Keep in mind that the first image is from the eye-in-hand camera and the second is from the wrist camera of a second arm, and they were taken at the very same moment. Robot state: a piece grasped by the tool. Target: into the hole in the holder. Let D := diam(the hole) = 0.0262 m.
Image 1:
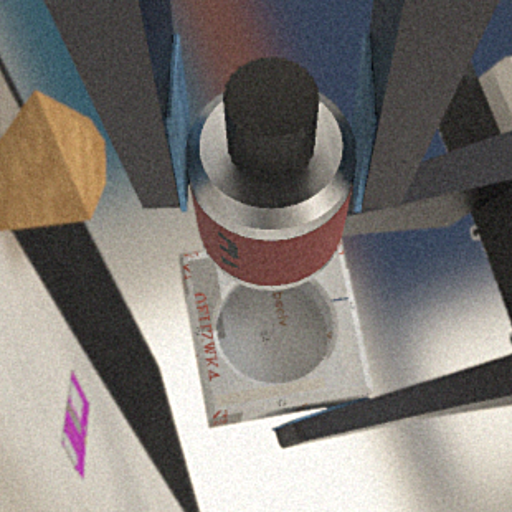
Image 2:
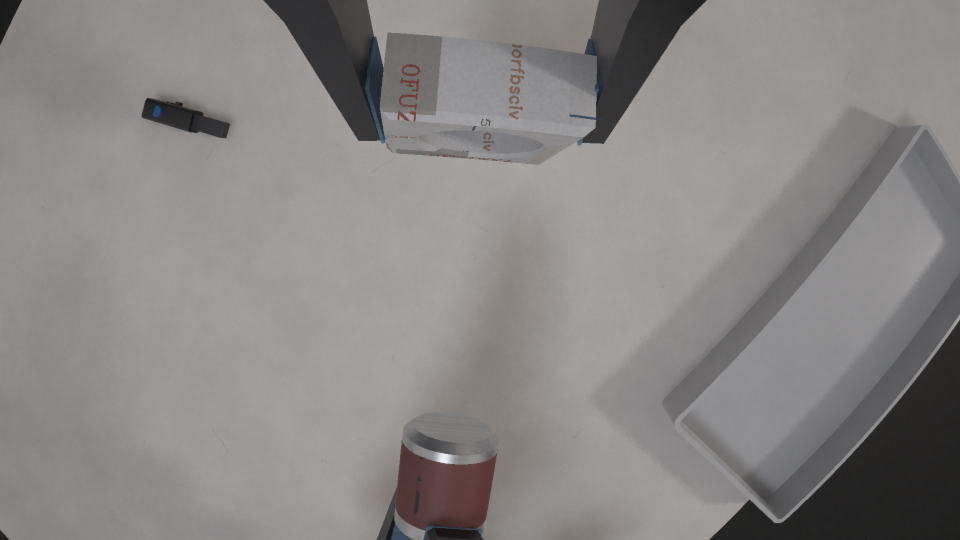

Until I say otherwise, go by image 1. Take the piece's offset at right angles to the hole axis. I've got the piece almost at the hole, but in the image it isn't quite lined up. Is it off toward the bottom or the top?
top
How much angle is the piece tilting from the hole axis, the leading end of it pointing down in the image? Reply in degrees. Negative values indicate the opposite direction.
+3
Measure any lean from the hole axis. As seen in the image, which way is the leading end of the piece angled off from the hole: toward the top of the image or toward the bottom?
bottom
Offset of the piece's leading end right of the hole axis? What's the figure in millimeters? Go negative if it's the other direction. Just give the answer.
-6.2
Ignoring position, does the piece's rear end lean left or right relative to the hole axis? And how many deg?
left, 5°
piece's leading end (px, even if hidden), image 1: [270, 227]
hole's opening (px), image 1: [275, 324]
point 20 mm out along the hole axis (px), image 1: [284, 302]
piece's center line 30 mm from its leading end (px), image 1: [271, 136]
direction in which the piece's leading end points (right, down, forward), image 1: [-0.02, 0.15, 0.99]
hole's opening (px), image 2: [480, 146]
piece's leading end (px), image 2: [452, 426]
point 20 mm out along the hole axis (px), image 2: [474, 240]
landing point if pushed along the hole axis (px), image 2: [468, 150]
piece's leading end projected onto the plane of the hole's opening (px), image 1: [247, 321]
